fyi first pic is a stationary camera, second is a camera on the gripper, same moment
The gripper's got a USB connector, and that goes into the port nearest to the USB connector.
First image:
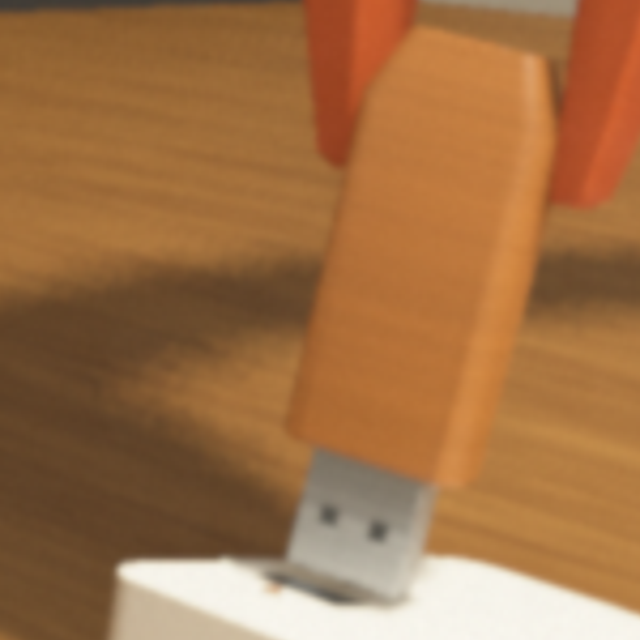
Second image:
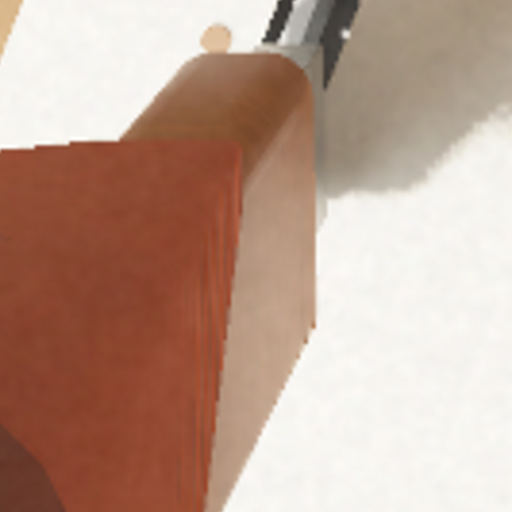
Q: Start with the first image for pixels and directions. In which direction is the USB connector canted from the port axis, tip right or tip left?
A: Left
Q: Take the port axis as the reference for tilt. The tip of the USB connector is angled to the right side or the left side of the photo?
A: It is angled to the left side.
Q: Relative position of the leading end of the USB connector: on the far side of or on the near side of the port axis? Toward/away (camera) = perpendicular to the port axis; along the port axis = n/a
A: Near side
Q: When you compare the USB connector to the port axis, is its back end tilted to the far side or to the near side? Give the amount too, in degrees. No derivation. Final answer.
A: Near side, 3°
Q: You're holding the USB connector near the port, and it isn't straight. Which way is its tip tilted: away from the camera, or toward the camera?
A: away
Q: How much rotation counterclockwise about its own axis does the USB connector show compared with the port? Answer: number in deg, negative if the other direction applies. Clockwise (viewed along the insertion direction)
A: 21
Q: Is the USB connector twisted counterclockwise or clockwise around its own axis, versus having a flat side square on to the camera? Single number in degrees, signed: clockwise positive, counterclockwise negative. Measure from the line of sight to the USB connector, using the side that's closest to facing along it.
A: 21
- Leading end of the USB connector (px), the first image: [348, 577]
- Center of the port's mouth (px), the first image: [310, 590]
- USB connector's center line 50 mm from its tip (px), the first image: [483, 47]
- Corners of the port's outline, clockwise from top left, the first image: [248, 575], [286, 574], [373, 606], [336, 608]
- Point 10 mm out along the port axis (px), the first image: [327, 490]
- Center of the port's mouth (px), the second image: [292, 69]
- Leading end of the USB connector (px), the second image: [291, 131]
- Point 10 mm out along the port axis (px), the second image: [259, 107]
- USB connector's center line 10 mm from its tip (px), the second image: [254, 188]
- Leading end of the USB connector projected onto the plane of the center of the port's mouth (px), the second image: [298, 122]
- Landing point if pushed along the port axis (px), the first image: [344, 598]
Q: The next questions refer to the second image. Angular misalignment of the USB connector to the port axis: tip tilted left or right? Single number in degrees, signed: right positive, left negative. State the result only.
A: 1
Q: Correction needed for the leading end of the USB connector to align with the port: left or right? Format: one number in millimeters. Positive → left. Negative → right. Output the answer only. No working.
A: 0
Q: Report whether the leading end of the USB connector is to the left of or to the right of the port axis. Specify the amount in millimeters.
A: 0 mm
